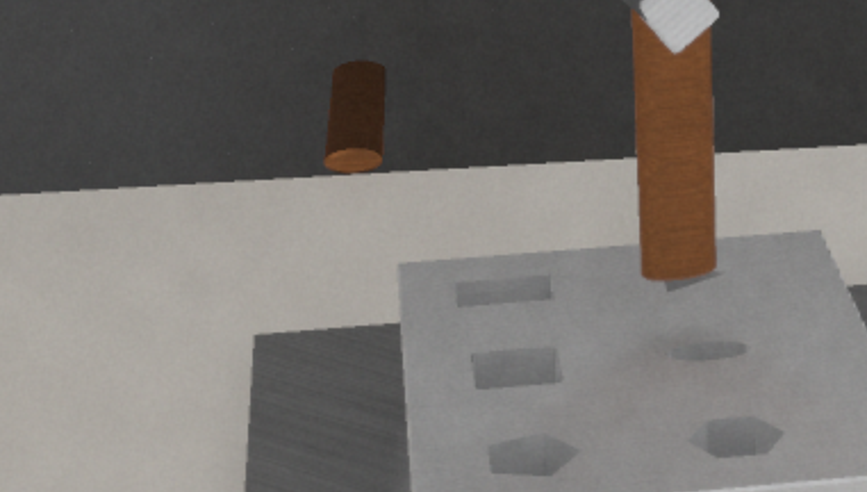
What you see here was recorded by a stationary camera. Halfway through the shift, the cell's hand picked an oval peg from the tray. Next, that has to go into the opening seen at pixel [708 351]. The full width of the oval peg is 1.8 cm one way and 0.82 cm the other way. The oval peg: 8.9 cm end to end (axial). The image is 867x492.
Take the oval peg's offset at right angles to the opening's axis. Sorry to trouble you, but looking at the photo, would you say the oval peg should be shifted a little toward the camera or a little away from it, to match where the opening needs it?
toward
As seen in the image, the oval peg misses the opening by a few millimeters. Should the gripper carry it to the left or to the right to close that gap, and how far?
To the right, 6 mm
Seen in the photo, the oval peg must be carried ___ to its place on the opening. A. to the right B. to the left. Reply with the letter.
A
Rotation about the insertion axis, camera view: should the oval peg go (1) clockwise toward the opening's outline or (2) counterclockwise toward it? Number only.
1
